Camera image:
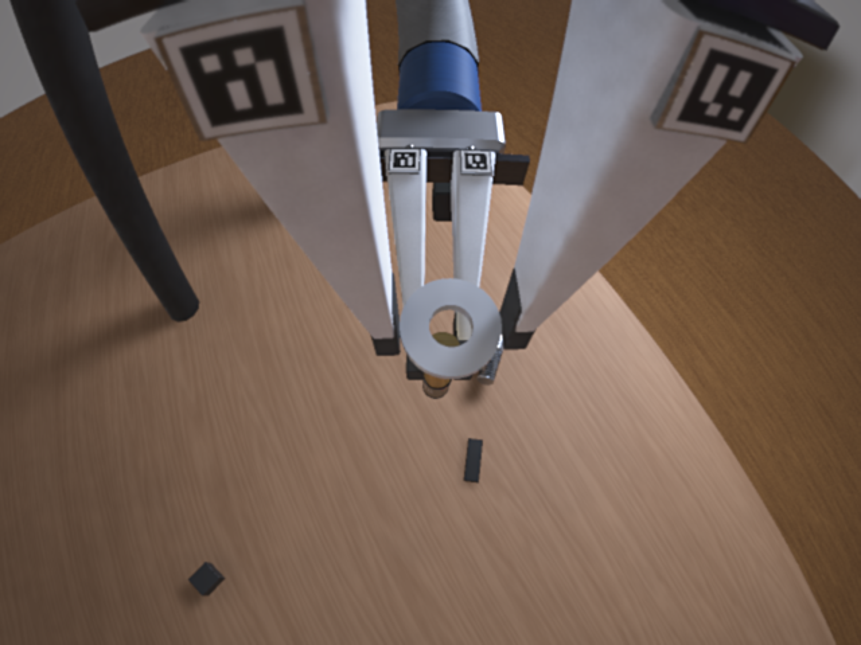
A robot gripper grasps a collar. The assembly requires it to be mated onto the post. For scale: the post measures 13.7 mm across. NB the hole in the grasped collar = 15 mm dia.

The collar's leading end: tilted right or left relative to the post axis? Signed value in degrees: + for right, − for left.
-1
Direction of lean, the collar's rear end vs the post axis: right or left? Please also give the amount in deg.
right, 1 degree
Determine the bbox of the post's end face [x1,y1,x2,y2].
[424, 331, 460, 366]
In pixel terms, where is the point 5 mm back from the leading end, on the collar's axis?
(451, 325)
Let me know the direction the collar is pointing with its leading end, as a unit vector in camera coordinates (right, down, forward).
[-0.04, 0.31, 0.95]
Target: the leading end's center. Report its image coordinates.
(449, 330)
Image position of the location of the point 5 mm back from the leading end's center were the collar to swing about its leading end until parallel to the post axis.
(450, 326)
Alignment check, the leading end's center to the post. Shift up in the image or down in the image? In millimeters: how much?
down, 2.2 mm
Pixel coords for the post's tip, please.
(442, 348)
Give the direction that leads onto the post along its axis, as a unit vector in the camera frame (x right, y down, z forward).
[-0.02, 0.29, 0.96]
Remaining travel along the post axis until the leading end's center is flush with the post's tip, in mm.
Can't tell exactly when looking along the axis: probably 11 to 29 mm. A side view would help.
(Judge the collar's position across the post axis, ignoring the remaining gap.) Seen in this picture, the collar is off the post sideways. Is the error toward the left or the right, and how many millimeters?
Toward the right, 1.8 mm
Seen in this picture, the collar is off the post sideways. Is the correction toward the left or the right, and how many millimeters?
Toward the left, 1.8 mm
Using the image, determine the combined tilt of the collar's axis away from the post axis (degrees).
2 degrees
